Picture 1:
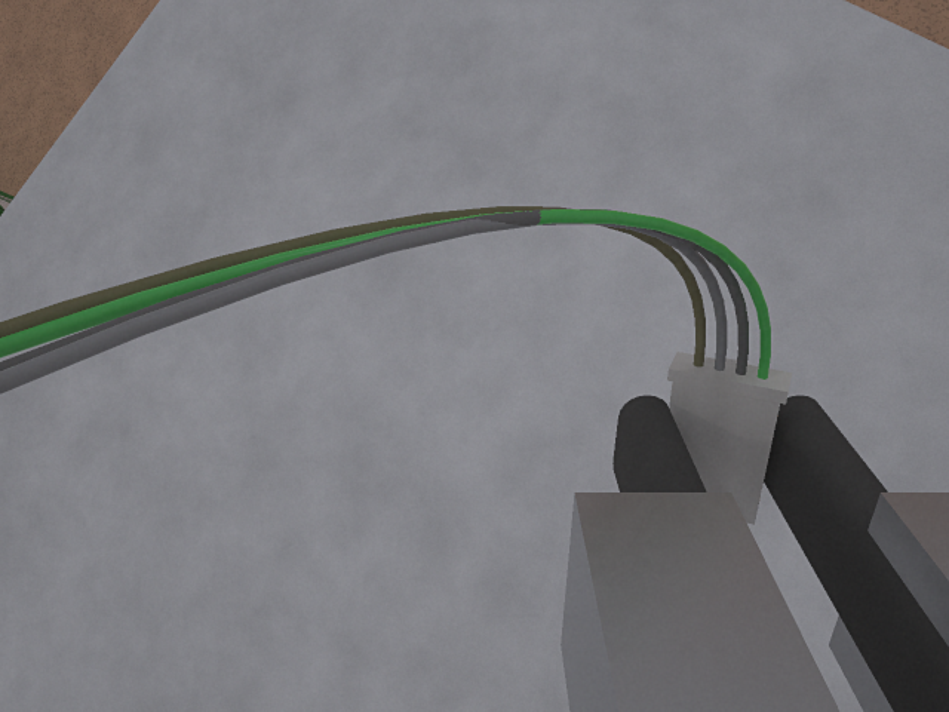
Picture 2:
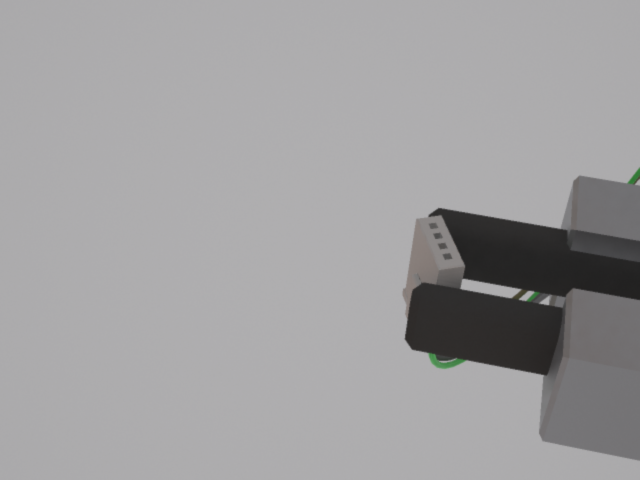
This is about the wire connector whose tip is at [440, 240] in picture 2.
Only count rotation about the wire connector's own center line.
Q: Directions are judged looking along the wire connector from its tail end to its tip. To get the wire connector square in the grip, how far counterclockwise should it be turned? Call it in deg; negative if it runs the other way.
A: 26

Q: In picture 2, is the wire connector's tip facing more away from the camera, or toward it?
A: toward

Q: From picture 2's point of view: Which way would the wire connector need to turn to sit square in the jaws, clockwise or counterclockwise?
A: clockwise

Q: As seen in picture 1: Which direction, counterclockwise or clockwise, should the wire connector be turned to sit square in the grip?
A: counterclockwise

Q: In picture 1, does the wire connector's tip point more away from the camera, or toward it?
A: away

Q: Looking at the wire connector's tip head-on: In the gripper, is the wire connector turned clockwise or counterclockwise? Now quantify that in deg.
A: counterclockwise, 26 degrees
